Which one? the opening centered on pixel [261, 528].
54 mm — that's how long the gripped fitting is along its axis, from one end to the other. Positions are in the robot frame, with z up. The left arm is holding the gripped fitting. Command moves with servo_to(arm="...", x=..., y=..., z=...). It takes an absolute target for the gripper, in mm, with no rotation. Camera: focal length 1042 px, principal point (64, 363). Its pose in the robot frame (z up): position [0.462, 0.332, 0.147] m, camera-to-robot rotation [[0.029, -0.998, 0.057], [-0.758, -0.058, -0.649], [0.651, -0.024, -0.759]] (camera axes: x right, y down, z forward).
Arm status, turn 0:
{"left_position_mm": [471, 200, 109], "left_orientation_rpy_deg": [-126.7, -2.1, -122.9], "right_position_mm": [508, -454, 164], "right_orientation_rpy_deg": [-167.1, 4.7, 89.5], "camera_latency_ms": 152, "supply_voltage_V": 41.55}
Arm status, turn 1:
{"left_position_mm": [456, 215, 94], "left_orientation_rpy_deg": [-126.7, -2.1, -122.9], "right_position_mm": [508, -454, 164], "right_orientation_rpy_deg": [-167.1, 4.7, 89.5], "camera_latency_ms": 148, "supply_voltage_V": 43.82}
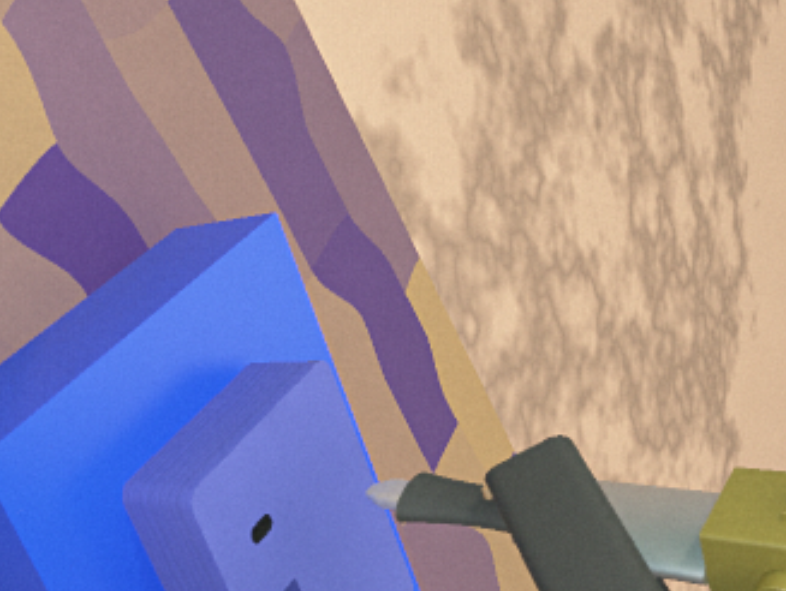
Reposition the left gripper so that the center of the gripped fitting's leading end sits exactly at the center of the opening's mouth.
servo_to(arm="left", x=449, y=206, z=70)

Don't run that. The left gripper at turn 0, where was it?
[471, 200, 109]

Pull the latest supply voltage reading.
43.82 V
